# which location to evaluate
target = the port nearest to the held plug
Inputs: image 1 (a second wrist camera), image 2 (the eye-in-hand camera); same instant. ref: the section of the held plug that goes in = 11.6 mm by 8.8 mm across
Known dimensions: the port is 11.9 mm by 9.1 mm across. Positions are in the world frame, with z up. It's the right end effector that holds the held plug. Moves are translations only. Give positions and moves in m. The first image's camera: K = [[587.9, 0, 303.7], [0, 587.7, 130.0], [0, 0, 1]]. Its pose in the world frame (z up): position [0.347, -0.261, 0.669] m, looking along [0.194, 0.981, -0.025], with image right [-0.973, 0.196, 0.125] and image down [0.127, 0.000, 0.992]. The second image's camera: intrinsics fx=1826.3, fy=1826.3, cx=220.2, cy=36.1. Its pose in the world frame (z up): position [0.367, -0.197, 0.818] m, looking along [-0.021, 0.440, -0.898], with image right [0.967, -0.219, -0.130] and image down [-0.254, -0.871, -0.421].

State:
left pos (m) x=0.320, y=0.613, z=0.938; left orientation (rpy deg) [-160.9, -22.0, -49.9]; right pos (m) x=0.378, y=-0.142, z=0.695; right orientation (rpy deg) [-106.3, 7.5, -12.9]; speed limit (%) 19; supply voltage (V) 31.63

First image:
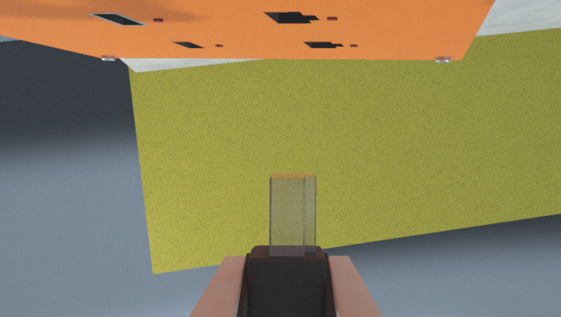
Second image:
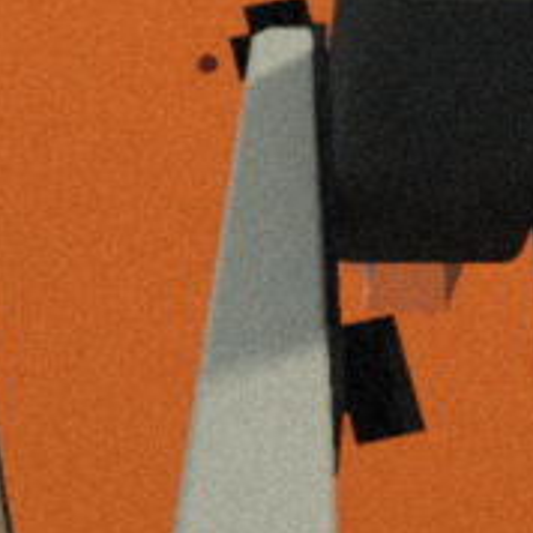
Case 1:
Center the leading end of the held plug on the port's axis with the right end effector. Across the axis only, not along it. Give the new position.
x=0.378, y=-0.144, z=0.695
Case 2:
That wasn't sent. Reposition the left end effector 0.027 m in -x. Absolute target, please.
x=0.293, y=0.613, z=0.938
